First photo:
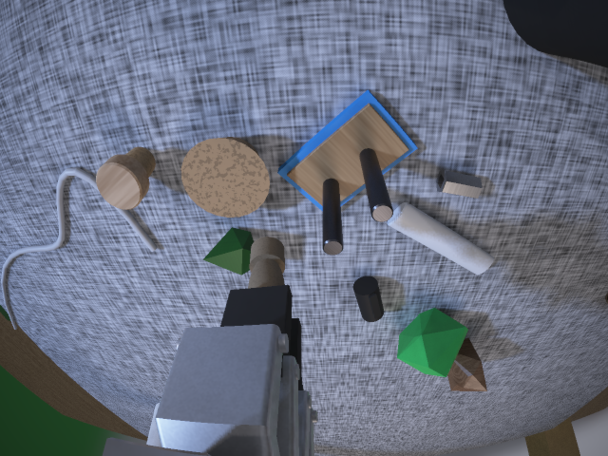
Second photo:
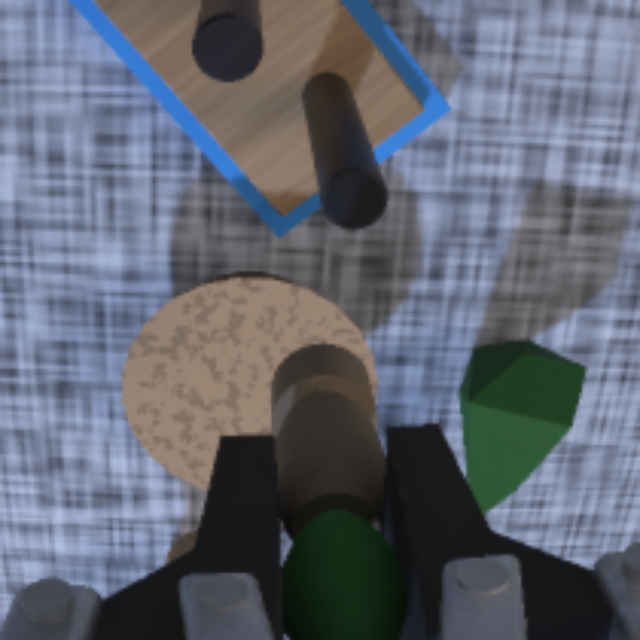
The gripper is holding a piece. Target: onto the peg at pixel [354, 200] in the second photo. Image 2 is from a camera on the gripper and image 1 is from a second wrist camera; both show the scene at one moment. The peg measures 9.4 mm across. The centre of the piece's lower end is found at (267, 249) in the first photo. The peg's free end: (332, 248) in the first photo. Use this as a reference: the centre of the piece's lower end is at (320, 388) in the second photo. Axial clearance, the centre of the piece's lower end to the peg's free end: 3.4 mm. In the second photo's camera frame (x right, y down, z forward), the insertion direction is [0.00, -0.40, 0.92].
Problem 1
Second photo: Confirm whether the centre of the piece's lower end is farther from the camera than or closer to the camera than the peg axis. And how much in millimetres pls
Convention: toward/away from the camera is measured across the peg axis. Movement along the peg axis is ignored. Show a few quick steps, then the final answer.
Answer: The second photo: leading end at (320, 388), peg at (354, 200)
The first photo: leading end at (267, 249), peg at (332, 248)
Let g be the gap along the axis, d the offset away from the second photo's camera, and s the offset to the right in the second photo
s ≈ -9.3 mm
In the second photo it looks 25.2 mm out along the axis: 0.37 g + 0.93 d + 0.08 s = 25.2
In the first photo it looks -0.2 mm out along the axis: 0.67 g + 0.16 d + 0.73 s = -0.2
Solving: g = 3.5 mm, d = 26.5 mm
=> 26.5 mm farther
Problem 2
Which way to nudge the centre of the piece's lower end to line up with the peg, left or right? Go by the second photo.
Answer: Right
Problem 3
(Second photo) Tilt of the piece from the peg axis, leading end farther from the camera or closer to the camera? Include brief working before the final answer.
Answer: Leading end at (320, 388)
50 mm back along its center line: (341, 588)
If it were straight, that would be at (348, 630)
The difference has a component of 39.9 px closer to the camera
At about 6.81 px/mm, that's 39.9 / 6.81 = 5.9 mm
Its rear end leans asin(5.9 / 50) = 7° that way, so its leading end points farther from the camera
=> Farther
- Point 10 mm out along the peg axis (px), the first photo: (333, 264)
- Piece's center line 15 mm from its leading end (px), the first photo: (267, 273)
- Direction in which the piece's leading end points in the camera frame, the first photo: [-0.06, -0.60, 0.80]
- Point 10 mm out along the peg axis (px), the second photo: (362, 228)
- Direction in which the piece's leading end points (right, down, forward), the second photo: [0.02, -0.29, 0.96]
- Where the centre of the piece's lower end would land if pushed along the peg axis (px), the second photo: (319, 377)
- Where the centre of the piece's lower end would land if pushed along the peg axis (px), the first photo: (268, 244)
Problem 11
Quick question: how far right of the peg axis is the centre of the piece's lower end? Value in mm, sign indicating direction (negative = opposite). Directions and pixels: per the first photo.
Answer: -28.3
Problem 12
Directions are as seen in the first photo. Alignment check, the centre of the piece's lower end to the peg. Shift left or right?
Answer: Right
